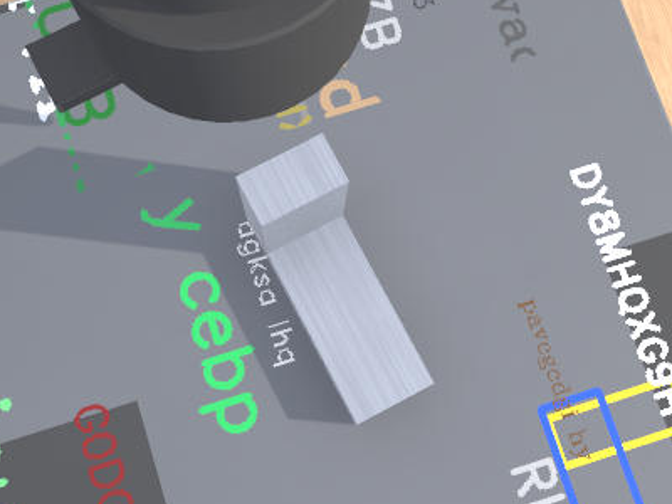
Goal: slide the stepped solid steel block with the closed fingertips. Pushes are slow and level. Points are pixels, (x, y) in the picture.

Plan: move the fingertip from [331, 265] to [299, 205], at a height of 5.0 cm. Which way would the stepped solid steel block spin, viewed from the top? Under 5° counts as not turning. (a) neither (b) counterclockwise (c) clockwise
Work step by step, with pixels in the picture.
In the picture, it goes mostly up.
The center of mass is at [320, 260]. Projected to the push's height, it's at [322, 248].
The push's line passes through the center of mass.
Pushing up, through the center of mass, slides it with almost no turn.
Answer: a
